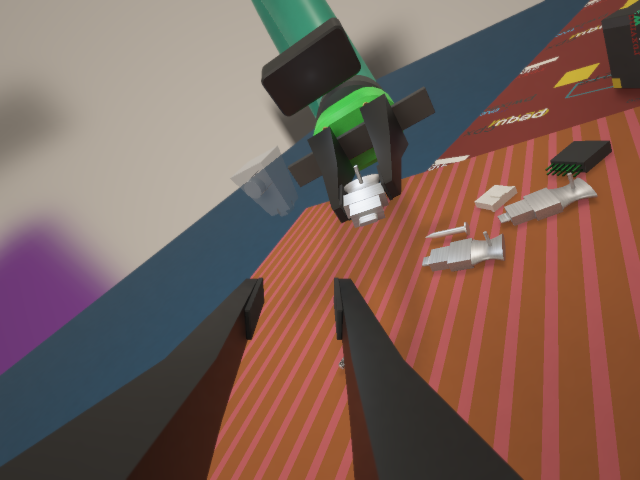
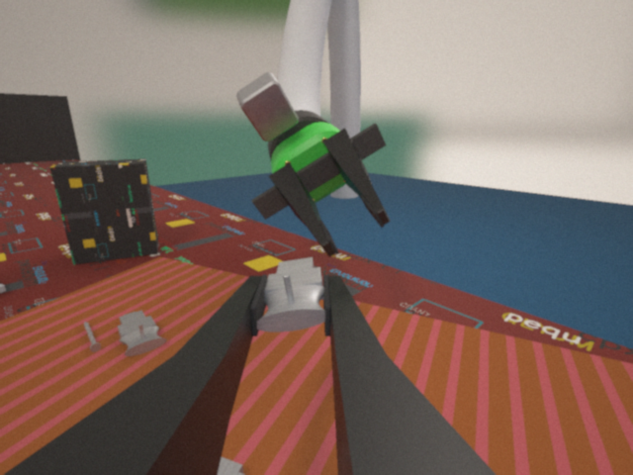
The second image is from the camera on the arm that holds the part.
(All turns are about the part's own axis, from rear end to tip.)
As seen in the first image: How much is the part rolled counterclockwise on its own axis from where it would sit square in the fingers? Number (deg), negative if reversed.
-9
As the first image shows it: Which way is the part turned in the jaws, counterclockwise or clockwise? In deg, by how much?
clockwise, 9 degrees
